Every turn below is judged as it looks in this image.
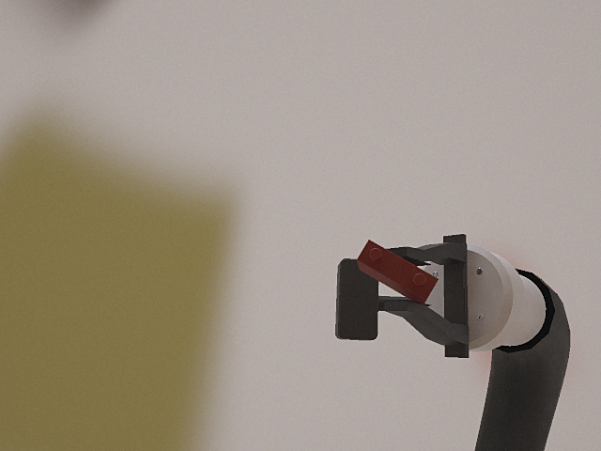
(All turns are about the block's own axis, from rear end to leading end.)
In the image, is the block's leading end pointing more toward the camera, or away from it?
Toward

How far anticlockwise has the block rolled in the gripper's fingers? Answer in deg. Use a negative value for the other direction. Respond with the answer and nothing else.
-29
